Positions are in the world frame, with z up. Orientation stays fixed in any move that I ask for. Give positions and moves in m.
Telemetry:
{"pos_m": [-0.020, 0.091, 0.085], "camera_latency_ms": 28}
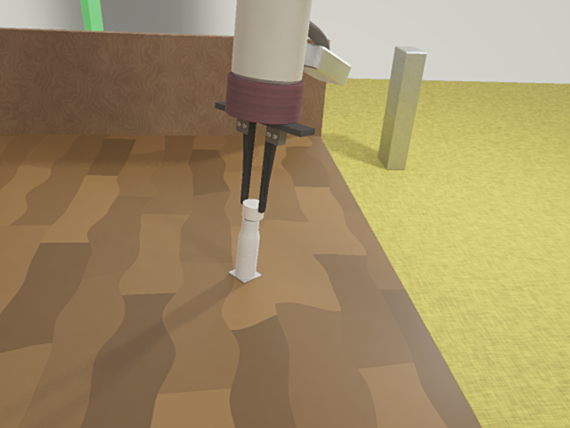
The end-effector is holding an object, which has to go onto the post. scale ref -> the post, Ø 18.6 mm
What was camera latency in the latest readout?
28 ms
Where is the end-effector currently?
[-0.020, 0.091, 0.085]
